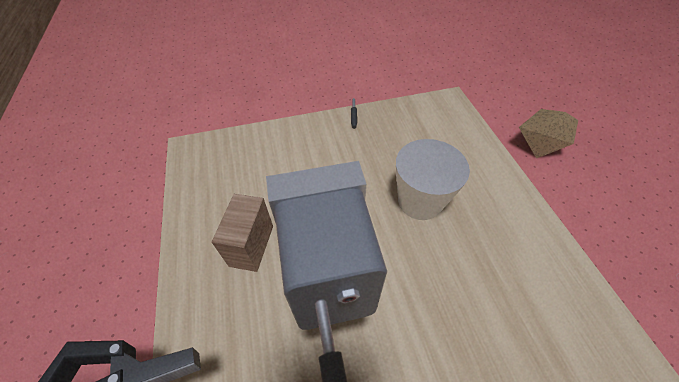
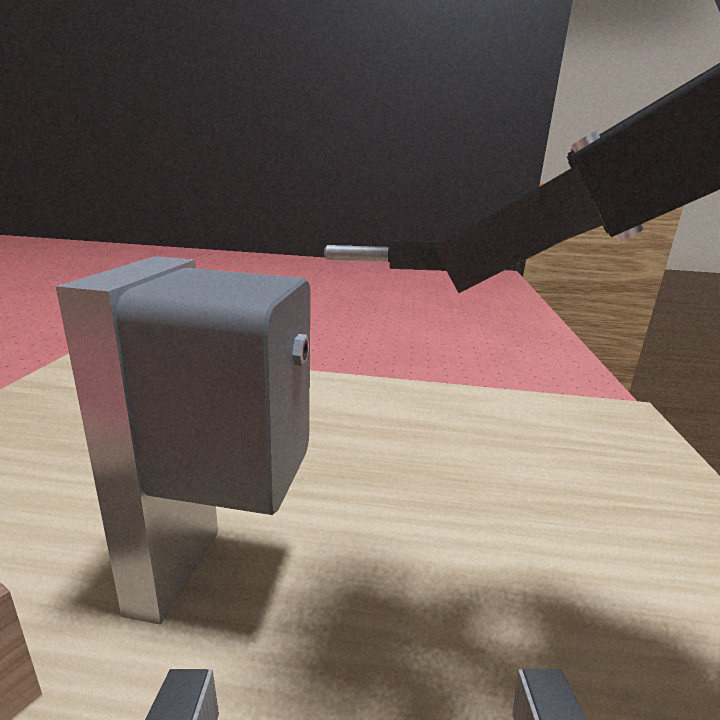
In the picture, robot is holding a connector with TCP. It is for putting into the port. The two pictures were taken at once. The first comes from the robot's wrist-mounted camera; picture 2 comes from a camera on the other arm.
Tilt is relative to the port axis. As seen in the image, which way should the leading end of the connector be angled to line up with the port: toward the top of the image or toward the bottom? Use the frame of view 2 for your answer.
top
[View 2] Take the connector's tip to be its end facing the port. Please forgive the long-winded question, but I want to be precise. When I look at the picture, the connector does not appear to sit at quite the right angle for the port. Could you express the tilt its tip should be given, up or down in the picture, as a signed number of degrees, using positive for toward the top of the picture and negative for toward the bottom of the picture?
+2.4°
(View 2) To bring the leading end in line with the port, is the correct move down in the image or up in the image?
down
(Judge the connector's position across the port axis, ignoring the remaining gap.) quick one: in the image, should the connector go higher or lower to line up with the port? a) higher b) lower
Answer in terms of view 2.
b
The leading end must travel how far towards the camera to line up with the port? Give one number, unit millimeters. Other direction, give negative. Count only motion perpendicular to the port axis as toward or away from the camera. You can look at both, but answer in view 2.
-22.6
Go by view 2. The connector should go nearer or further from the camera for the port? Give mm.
Further, 22.6 mm.
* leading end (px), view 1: (320, 301)
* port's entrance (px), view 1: (349, 299)
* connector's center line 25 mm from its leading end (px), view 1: (334, 379)
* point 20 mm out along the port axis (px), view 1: (359, 345)
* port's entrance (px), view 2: (305, 350)
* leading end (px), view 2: (325, 252)
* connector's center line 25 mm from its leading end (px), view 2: (417, 255)
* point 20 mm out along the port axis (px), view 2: (365, 356)
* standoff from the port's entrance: 9.2 mm
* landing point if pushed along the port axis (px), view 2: (292, 249)
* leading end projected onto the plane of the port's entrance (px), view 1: (316, 276)
